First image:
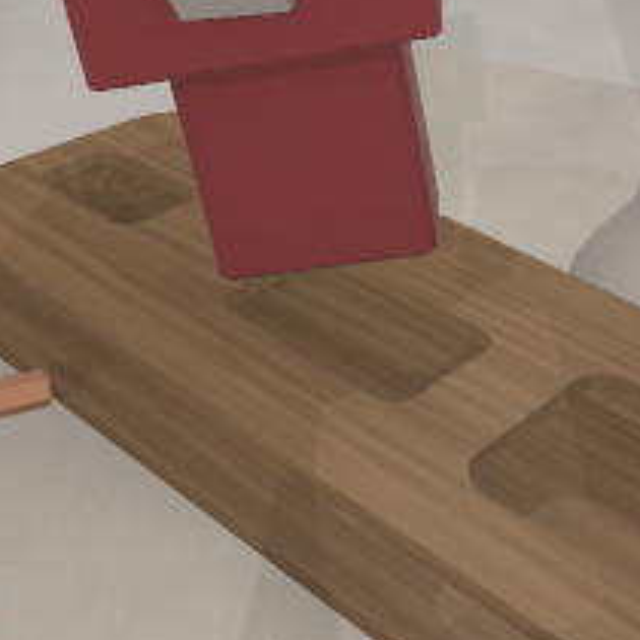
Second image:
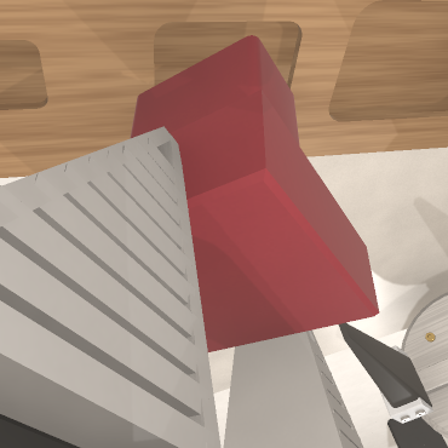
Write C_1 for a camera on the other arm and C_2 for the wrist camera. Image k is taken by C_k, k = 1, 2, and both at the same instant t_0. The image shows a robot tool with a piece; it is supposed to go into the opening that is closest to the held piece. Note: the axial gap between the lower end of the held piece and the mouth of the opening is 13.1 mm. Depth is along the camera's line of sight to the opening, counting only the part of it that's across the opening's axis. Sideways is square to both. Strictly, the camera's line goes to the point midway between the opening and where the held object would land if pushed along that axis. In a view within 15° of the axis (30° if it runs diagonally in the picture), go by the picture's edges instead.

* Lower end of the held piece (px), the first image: [333, 237]
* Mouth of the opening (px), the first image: [354, 319]
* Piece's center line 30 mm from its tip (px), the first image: [296, 72]
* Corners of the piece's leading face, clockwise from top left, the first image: [244, 223], [432, 196], [432, 254], [227, 281]
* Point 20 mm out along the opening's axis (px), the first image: [363, 215]
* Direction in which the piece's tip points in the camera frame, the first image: [0.21, 0.91, 0.36]
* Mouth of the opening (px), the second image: [226, 70]
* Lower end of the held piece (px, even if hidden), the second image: [215, 96]
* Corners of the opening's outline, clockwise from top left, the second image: [153, 22], [305, 21], [285, 110], [154, 116]
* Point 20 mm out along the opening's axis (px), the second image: [244, 110]
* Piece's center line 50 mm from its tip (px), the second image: [210, 258]
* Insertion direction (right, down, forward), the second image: [-0.21, -0.72, 0.66]
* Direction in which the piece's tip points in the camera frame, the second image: [0.02, -0.81, 0.58]
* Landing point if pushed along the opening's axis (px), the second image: [205, 70]
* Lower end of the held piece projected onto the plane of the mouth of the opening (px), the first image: [328, 303]

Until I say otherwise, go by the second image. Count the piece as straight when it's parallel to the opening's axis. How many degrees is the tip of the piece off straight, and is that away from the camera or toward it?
1.7°, toward the camera

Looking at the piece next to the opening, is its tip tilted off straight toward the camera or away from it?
Its tip is tilted off toward the camera.

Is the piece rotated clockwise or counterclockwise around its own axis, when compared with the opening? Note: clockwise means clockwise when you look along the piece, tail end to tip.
Counterclockwise

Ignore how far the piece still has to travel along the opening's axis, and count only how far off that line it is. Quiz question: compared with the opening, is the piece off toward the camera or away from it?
Toward it

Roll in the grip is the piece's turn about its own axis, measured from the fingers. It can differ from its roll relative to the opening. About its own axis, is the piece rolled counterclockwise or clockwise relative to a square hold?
Counterclockwise
